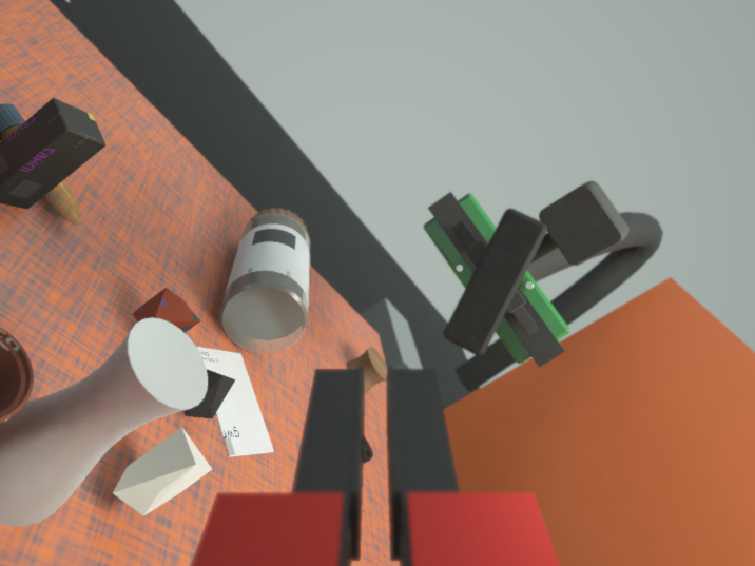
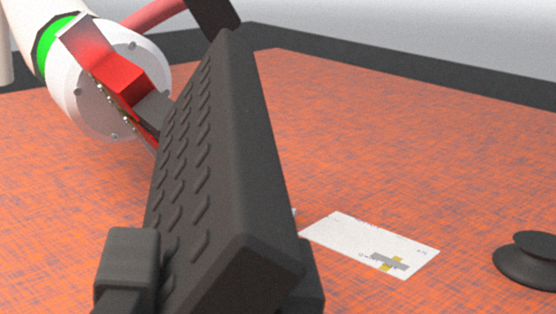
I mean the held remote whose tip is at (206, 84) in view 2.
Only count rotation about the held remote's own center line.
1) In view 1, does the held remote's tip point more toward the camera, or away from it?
toward

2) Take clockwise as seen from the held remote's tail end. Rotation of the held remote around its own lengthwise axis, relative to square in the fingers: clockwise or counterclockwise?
clockwise

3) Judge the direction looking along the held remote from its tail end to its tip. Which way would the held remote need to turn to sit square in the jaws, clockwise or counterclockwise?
counterclockwise

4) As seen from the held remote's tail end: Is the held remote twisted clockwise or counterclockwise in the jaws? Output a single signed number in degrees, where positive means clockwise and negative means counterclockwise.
+28.7
